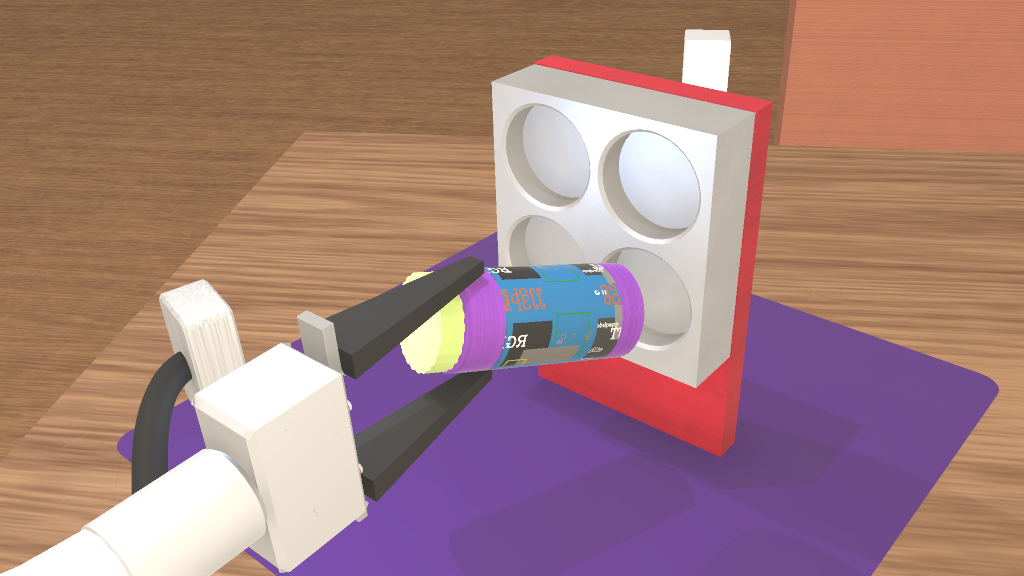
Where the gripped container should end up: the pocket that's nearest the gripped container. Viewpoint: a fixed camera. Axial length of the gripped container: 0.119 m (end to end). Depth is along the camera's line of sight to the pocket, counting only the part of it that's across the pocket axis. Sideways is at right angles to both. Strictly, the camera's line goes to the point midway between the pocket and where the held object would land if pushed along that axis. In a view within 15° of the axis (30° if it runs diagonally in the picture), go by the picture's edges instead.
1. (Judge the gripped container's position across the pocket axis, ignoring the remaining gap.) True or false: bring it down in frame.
True
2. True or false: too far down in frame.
False
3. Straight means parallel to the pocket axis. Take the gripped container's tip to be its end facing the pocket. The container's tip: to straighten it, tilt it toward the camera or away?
Away, by 3°.
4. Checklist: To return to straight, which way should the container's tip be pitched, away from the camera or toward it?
The tip should be pitched 3° away from the camera.
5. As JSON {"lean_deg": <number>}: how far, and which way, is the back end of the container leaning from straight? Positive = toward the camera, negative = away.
{"lean_deg": -3}
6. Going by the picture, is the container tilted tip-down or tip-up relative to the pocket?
tip-down
